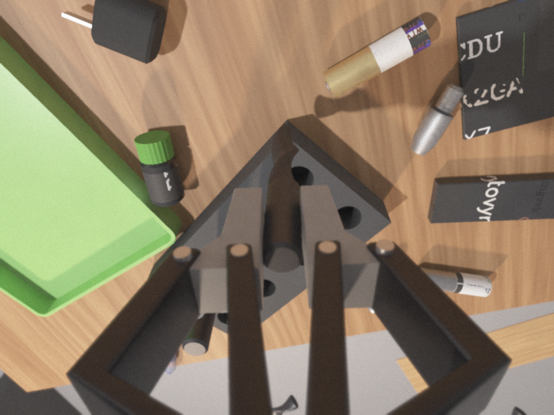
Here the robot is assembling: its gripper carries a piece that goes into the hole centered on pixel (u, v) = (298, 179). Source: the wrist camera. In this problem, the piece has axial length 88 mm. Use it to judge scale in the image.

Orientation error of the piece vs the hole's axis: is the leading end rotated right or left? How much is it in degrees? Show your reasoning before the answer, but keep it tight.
Leading end at (285, 135)
50 mm back along its center line: (283, 191)
If it were straight, that would be at (283, 187)
The difference has a component of 0.2 px left
At about 2.63 px/mm, that's 0.2 / 2.63 = 0.1 mm
Its rear end leans asin(0.1 / 50) = 0° that way
=> 0°
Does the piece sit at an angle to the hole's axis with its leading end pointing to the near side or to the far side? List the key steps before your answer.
Leading end at (285, 135)
50 mm back along its center line: (283, 191)
If it were straight, that would be at (283, 187)
The difference has a component of 3.7 px to the far side
At about 2.26 px/mm, that's 3.7 / 2.26 = 1.6 mm
Its rear end leans asin(1.6 / 50) = 2° that way, so its leading end points to the near side
=> near side
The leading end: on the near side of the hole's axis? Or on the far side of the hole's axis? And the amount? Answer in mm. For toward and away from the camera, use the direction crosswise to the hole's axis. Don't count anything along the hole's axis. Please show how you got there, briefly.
Leading end at (285, 135), hole at (298, 179)
Gap along the axis ≈ 6.6 mm
Pushed straight in, it lands at (285, 130)
Its miss has a component of 49.2 px to the near side
Scale that way ≈ 1.74 px/mm
Offset = 49.2 / 1.74 = 28.3 mm
=> near side, 28.3 mm
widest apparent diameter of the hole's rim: 30 px
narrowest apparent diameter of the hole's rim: 26 px
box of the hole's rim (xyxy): [283, 166, 313, 192]
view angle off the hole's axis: 29°
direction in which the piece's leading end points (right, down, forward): [0.03, -0.58, 0.81]
